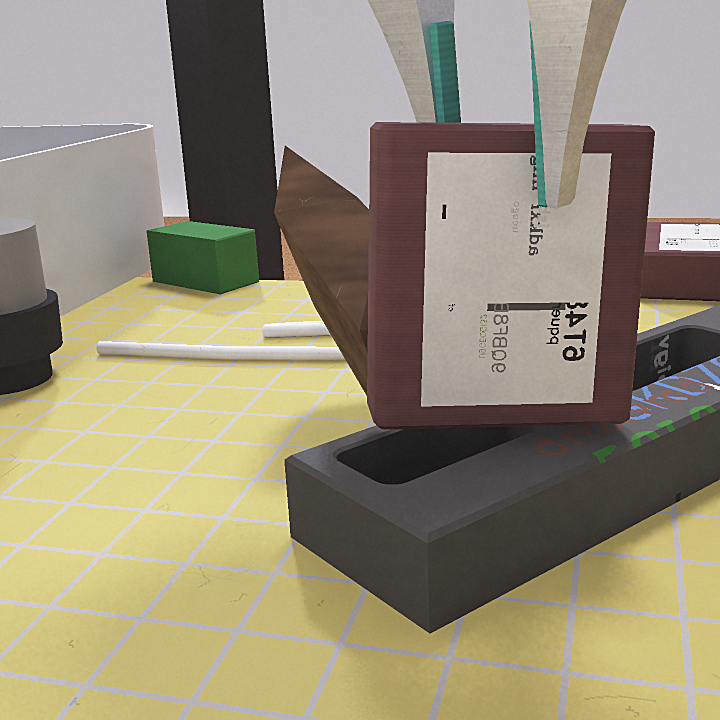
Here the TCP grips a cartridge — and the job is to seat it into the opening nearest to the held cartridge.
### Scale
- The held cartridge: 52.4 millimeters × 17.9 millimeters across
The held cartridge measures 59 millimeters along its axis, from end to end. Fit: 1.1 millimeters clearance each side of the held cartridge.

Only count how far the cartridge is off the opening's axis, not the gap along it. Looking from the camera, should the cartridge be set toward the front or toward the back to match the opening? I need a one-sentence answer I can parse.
It should be set toward the back.

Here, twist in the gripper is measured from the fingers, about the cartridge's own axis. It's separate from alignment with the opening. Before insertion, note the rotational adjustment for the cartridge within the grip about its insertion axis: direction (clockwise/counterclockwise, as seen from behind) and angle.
Counterclockwise, 32°

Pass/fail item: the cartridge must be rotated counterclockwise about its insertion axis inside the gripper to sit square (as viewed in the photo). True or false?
True

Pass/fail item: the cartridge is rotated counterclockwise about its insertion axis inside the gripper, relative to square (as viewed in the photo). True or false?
False

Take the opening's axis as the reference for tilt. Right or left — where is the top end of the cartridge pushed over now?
It is pushed over to the right.

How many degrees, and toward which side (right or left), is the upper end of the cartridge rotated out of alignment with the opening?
3° to the right

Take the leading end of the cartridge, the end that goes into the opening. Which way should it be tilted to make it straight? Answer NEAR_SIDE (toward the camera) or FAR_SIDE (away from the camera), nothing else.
FAR_SIDE

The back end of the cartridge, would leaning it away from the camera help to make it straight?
No

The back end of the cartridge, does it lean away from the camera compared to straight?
Yes

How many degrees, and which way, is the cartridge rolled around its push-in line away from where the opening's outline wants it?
32° clockwise.

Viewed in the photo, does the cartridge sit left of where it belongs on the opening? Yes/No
No
